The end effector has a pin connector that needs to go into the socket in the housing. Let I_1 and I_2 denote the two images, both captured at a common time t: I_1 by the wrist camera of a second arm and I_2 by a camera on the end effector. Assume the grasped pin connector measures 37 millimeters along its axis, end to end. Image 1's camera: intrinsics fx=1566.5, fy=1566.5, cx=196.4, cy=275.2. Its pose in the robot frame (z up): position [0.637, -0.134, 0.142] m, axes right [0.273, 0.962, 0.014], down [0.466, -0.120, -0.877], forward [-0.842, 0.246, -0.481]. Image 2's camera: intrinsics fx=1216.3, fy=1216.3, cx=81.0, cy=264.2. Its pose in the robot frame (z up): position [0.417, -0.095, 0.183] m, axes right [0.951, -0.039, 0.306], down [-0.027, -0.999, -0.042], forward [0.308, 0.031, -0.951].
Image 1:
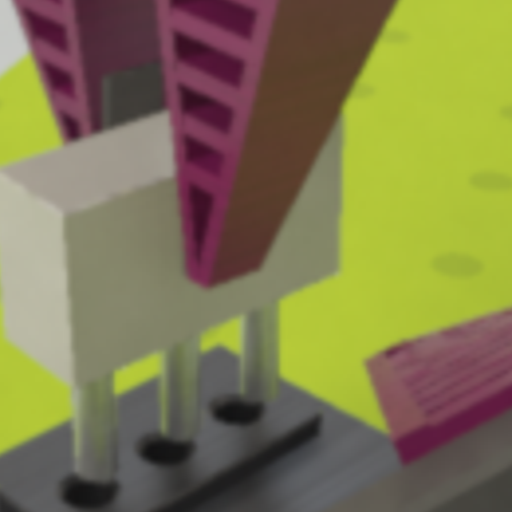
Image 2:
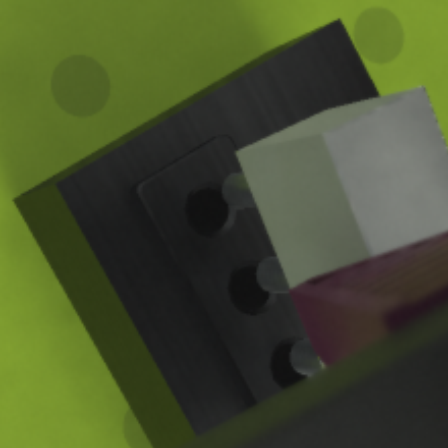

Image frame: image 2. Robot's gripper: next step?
Tilt the pin connector's tail end 2° up in the image, pivoting on its leading end. Twist it 6° counterclockwise, as seen from its tail end. Shift the pin connector 1.6 mm down in the image and 1.3 mm closer to the camera. Then guide it straight in.
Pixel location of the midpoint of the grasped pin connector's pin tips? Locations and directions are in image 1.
[181, 428]
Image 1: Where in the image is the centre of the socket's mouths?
[165, 447]
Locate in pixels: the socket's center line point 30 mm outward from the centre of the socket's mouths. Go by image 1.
[166, 221]
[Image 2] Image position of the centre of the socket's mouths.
[253, 287]
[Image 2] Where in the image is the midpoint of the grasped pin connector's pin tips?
[272, 274]
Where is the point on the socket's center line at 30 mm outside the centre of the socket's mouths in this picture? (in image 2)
[372, 281]
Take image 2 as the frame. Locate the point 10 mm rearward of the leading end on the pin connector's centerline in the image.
[309, 274]
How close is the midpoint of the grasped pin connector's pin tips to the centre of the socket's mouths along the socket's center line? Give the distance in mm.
3.3 mm
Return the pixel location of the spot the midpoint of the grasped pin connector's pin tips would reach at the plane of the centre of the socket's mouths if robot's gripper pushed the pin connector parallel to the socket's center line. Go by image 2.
[261, 275]
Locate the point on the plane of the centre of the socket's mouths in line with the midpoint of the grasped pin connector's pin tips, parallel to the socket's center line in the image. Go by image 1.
[181, 451]
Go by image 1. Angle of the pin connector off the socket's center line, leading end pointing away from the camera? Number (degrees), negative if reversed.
1
